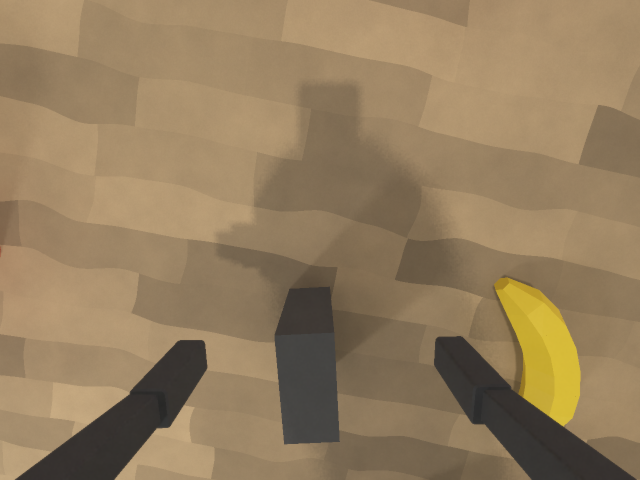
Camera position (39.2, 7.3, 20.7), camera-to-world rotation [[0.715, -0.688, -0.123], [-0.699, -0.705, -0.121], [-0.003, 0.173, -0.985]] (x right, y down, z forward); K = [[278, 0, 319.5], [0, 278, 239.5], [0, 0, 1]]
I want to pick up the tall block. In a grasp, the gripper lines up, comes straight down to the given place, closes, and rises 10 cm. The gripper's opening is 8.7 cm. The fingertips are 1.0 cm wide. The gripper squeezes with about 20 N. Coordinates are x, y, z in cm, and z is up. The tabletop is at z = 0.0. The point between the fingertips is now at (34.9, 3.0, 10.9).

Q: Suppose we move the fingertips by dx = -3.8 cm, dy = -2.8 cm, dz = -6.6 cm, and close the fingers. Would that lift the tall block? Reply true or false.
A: true

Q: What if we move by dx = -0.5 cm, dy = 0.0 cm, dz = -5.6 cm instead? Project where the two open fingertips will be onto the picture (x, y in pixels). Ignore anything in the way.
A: (239, 305) and (388, 303)

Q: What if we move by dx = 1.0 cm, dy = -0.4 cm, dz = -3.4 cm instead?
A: (254, 308) and (427, 305)

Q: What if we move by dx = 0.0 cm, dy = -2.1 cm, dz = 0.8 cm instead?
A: (240, 405) and (480, 402)

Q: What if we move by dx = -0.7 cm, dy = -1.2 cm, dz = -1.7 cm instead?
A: (231, 358) and (424, 355)
